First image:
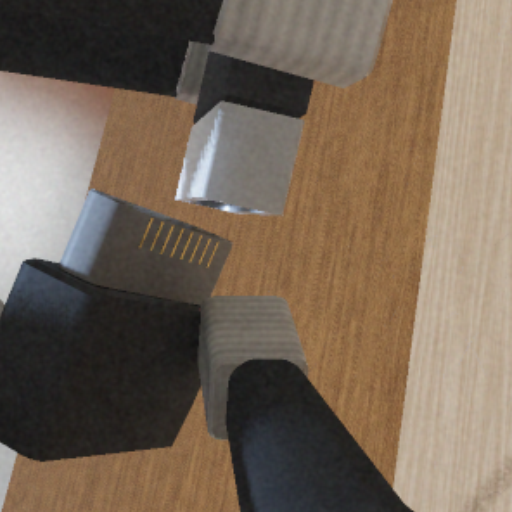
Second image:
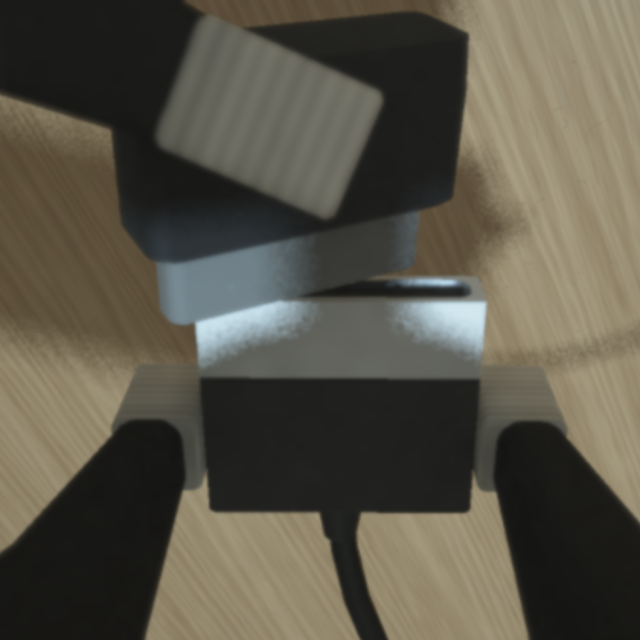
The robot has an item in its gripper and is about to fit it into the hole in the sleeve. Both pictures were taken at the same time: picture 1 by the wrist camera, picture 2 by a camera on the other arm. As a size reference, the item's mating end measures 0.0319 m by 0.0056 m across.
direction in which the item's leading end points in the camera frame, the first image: [0.39, -0.91, -0.11]
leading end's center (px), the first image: [169, 217]
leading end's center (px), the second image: [294, 284]
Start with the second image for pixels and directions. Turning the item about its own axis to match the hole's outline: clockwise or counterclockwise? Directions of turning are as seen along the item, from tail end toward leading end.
clockwise
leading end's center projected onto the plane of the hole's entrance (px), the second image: [294, 306]
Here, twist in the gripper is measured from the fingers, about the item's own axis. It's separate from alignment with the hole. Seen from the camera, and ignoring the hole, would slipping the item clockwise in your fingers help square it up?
Yes
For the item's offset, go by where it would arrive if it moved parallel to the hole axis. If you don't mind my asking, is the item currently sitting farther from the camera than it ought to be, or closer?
closer
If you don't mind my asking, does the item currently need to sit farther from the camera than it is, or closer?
farther
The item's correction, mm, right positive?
6 mm
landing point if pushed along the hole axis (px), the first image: [174, 194]
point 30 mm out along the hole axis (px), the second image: [341, 32]
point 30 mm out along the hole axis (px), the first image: [167, 440]
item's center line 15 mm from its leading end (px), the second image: [296, 164]
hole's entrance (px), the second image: [340, 288]
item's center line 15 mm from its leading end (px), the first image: [120, 333]
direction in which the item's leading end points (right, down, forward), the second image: [-0.05, 0.81, 0.59]
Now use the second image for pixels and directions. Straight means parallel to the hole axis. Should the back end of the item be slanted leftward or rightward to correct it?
It should be slanted leftward.
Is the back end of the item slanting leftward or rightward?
It slants rightward.
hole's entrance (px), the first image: [221, 206]
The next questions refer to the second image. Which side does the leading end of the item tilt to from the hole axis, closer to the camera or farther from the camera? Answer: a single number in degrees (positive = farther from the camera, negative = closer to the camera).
10.1
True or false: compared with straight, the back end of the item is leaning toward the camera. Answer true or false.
true
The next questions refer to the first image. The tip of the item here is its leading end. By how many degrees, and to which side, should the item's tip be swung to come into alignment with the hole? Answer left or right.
10.2 degrees, left
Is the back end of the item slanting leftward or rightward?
It slants leftward.
